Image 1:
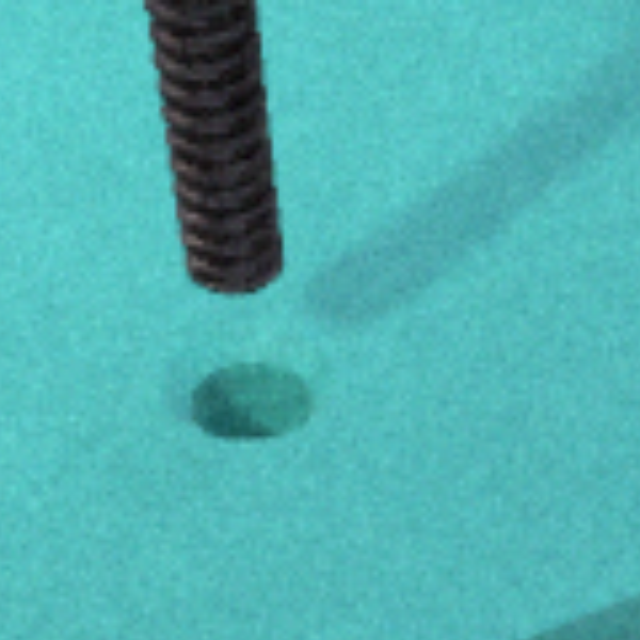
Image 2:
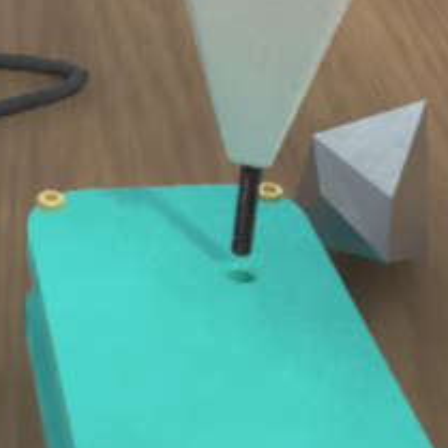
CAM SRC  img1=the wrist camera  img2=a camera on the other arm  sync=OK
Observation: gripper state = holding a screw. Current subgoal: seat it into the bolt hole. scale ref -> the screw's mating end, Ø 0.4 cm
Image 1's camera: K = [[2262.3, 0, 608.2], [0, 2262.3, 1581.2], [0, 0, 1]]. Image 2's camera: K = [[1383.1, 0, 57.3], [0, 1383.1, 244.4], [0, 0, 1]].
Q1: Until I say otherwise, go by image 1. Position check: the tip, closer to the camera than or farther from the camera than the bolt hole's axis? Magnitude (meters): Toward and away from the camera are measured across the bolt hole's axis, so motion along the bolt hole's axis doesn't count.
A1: 0.001 m farther
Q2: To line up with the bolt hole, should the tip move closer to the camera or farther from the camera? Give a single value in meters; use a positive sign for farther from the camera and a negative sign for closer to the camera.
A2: -0.001
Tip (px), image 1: (234, 266)
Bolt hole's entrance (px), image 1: (248, 382)
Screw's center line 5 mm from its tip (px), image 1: (217, 134)
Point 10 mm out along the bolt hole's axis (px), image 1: (216, 129)
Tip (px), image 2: (241, 251)
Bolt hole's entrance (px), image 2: (241, 272)
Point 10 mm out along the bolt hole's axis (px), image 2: (247, 226)
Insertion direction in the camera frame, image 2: [-0.03, 0.84, 0.53]
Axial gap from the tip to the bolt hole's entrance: 0.004 m
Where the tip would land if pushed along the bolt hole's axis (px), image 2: (238, 272)
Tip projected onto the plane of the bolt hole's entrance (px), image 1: (248, 372)
